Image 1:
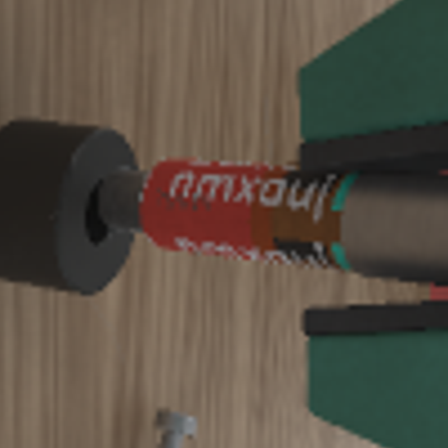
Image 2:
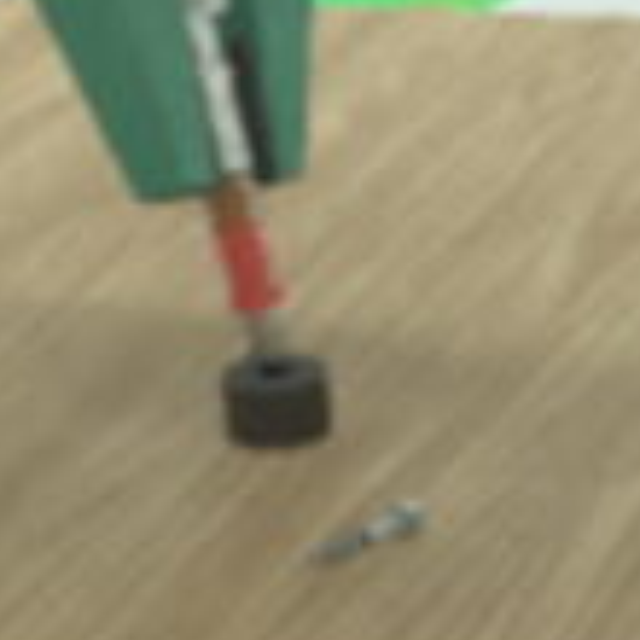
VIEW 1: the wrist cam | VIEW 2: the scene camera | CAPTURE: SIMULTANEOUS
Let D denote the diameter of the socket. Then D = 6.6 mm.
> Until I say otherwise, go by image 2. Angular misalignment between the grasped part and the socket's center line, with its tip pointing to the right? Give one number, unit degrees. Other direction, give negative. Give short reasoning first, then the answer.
Tip at [270, 350]
30 mm back along its center line: [223, 172]
If it were straight, that would be at [258, 174]
The difference has a component of 34.9 px to the left
At about 6.23 px/mm, that's 34.9 / 6.23 = 5.6 mm
Its tail end leans asin(5.6 / 30) = 11° that way, so its tip points to the right
So: 11
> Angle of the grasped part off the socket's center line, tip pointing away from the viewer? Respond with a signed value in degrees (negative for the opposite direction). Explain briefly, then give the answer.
If it were straight, the grasped part would be seen about 70° from end-on
It's seen about 82° from end-on
Its tail end leans 82 - 70 = 12° away from the viewer, so its tip points toward the viewer
So: -12
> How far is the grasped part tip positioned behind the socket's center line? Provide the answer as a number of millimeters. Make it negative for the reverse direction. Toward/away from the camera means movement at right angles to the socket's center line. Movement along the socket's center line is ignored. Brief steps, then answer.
Image 2: tip at [270, 350], socket at [274, 369]
Image 1: tip at [118, 199], socket at [102, 212]
Let g be the gap along the axis, d the offset away from image 2's camera, and s the offset to the right in image 2
s ≈ -0.4 mm
In image 2 it looks 3.2 mm out along the axis: 0.94 g + 0.34 d = 3.2
In image 1 it looks -1.6 mm across the axis (down is positive): -0.79 d - 0.62 s = -1.6
Solving: g = 2.6 mm, d = 2.3 mm
So: 2.3
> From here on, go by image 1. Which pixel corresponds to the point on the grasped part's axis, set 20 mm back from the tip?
[275, 213]
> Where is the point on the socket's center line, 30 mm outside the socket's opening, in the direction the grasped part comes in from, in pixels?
[377, 254]
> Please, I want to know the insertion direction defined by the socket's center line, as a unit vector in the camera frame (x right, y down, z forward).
[-0.87, -0.15, 0.47]
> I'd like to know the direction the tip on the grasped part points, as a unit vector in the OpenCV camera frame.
[-0.72, -0.10, 0.69]
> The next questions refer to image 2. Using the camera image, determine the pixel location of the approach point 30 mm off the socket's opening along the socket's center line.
[262, 193]
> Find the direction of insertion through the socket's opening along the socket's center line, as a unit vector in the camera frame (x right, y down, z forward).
[0.05, 0.94, 0.33]
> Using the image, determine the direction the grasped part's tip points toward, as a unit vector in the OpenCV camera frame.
[0.25, 0.96, 0.15]
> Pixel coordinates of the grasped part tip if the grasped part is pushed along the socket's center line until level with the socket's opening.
[271, 365]
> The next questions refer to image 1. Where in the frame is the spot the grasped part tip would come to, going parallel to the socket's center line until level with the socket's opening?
[96, 196]
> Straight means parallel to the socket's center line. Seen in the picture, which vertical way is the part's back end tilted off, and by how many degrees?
Up, 2°
